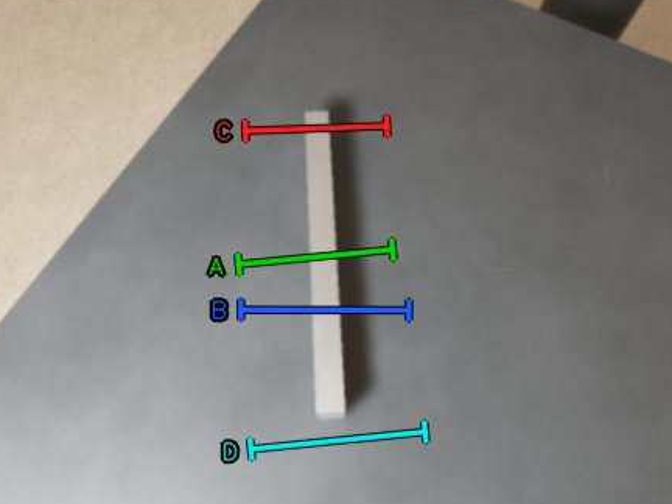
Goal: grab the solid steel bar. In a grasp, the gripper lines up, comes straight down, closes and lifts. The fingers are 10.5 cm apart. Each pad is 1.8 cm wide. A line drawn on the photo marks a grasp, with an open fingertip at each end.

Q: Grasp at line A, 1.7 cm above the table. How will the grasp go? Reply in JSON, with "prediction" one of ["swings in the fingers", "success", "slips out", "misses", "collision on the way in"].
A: {"prediction": "success"}
